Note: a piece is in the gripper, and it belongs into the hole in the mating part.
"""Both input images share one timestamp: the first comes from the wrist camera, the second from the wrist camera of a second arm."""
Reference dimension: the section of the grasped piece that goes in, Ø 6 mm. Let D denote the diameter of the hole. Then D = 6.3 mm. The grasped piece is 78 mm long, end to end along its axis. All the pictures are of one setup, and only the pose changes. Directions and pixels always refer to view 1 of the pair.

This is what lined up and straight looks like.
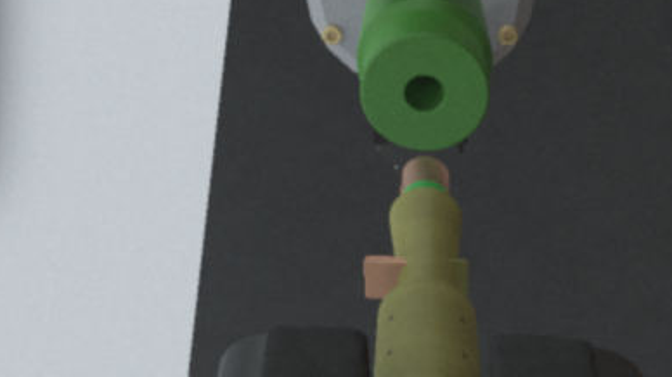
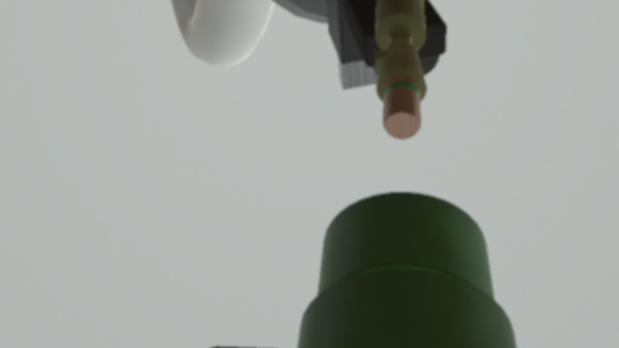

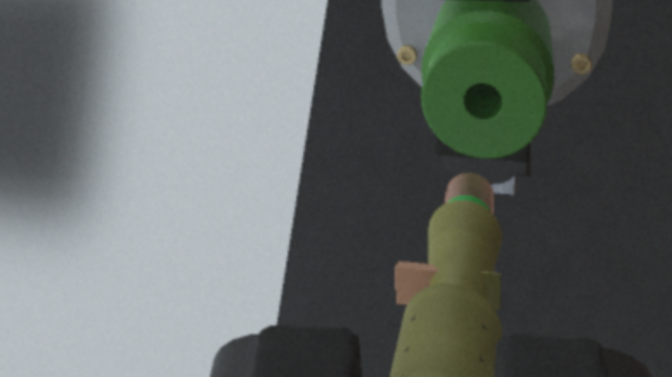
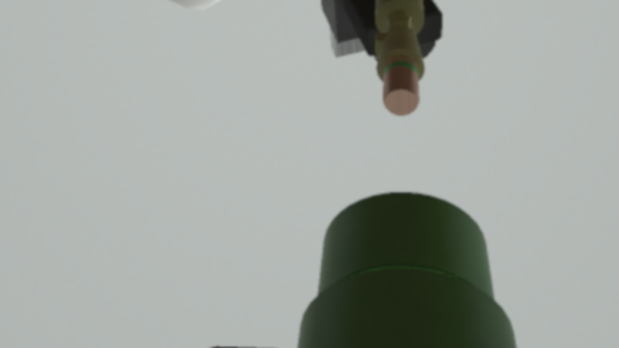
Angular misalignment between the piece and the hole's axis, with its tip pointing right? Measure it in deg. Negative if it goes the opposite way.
0
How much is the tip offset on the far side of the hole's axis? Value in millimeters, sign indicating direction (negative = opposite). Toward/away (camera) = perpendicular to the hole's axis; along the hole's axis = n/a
0
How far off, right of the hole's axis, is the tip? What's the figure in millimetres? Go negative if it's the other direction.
0
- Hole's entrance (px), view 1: (483, 101)
